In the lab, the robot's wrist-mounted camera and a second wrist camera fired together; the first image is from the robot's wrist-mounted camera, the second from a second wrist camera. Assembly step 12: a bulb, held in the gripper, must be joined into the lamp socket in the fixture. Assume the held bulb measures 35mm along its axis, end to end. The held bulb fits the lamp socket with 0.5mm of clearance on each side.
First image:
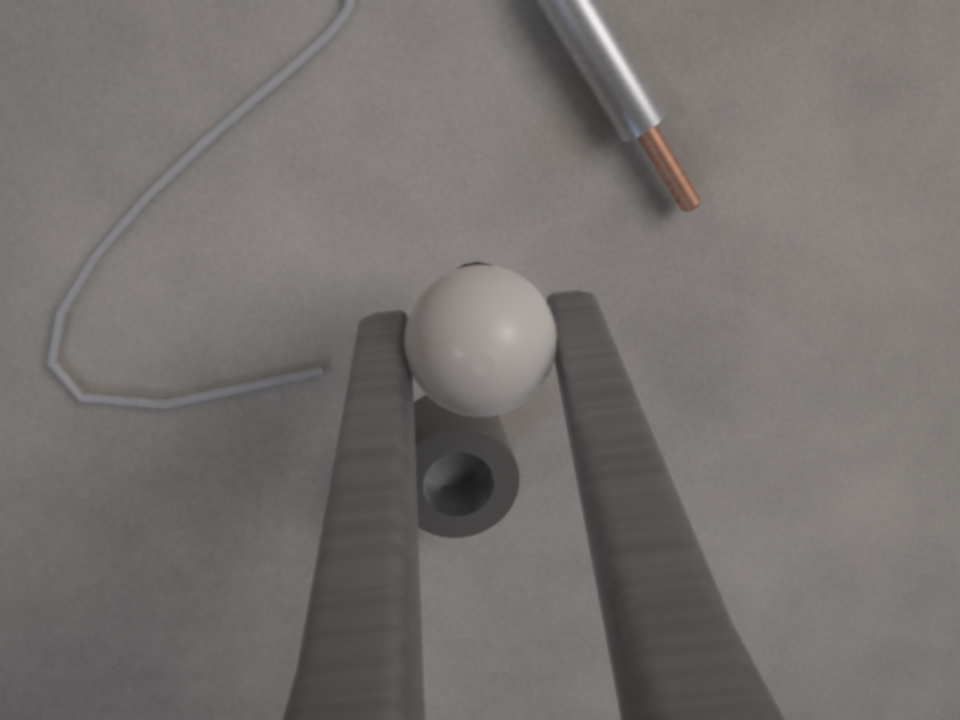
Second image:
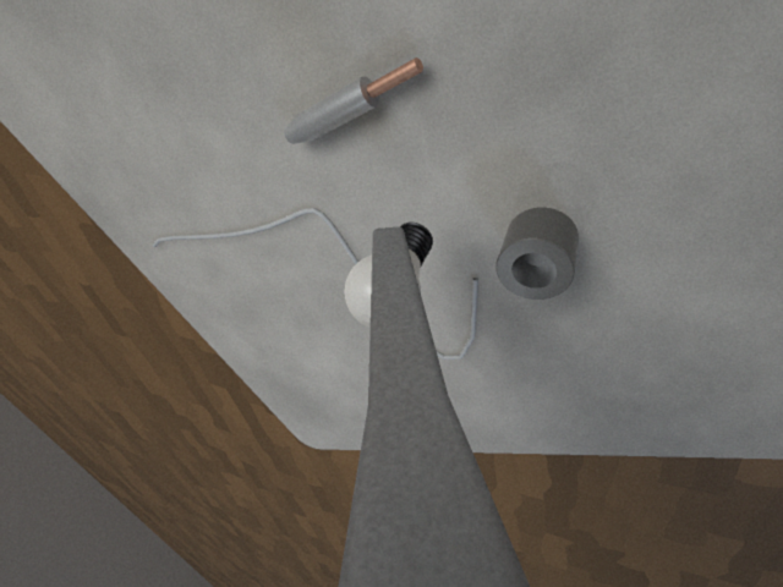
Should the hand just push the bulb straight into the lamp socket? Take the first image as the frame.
No. Swing the bulb's tail end 5 deg to the right and 3 deg further from the camera, pivoting on its leading end. Shift the bulb 12 mm to the left and 35 mm further from the camera. Then slide it straight in.
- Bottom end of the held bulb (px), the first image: (475, 296)
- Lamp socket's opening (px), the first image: (458, 484)
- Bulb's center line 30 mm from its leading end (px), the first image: (481, 352)
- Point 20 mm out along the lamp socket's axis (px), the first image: (471, 543)
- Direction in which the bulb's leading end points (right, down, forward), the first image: [-0.03, -0.31, 0.95]
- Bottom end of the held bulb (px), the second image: (416, 237)
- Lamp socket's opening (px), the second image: (533, 271)
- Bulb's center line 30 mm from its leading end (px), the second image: (375, 303)
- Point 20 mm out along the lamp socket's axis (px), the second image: (523, 314)
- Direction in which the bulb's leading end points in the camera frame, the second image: [0.39, -0.67, 0.63]
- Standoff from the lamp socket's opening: 4 mm
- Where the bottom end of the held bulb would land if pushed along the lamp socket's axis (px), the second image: (420, 229)
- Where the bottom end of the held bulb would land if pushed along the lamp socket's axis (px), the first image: (472, 290)
